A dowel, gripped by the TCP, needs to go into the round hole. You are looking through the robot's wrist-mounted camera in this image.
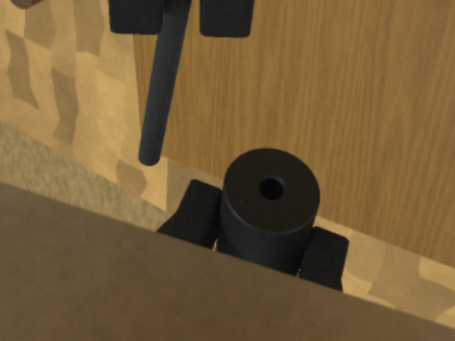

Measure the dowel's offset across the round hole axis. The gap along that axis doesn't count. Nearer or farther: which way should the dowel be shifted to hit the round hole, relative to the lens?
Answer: Nearer
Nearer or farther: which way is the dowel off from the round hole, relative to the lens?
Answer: Farther
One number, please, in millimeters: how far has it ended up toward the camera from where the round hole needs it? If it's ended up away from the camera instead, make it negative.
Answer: -4 mm
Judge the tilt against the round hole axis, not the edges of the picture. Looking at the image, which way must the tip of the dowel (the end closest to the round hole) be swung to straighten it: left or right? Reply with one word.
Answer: right
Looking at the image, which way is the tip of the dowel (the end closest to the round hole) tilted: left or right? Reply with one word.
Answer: left
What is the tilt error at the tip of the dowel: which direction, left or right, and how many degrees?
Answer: Left, 7°
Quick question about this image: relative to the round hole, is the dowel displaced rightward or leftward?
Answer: It's displaced leftward.
